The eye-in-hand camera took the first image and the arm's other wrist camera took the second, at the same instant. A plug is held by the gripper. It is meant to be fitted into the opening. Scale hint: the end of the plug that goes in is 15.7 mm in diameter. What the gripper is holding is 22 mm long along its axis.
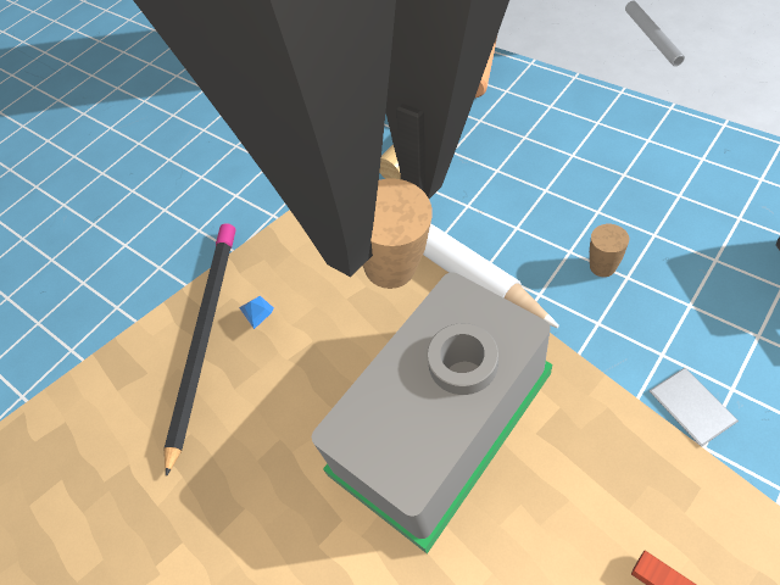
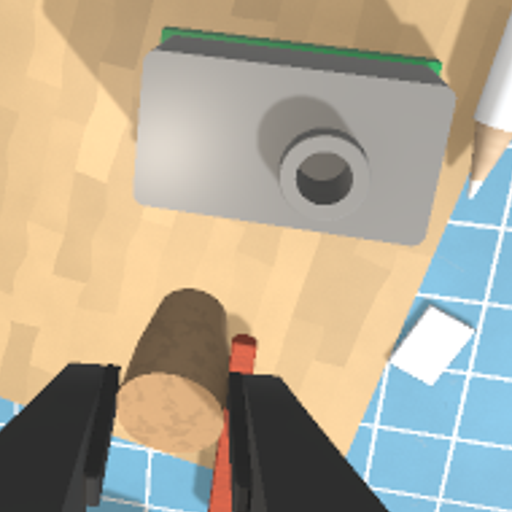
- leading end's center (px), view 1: [389, 265]
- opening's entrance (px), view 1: [462, 353]
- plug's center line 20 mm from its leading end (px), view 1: [391, 217]
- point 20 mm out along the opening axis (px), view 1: [459, 325]
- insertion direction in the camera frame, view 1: [0.12, 0.55, 0.83]
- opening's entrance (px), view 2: [324, 178]
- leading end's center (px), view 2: [192, 315]
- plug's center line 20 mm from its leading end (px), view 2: [171, 403]
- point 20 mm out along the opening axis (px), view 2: [326, 203]
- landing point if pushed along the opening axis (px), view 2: [235, 169]
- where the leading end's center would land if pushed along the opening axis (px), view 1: [423, 407]

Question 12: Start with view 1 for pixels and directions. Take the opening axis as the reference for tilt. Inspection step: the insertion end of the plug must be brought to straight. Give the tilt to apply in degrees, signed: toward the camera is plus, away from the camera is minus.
7.4°

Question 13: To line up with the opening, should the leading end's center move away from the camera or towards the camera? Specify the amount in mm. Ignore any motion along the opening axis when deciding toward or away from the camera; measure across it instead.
away, 19.1 mm

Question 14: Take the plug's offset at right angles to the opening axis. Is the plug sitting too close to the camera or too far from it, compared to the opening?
Too close

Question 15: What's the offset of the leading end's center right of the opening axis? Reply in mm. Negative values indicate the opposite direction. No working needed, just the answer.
-16.7

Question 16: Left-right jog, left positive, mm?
-16.7 mm

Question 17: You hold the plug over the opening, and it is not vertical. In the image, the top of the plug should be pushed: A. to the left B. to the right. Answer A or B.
A

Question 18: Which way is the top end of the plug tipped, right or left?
It's tipped right.
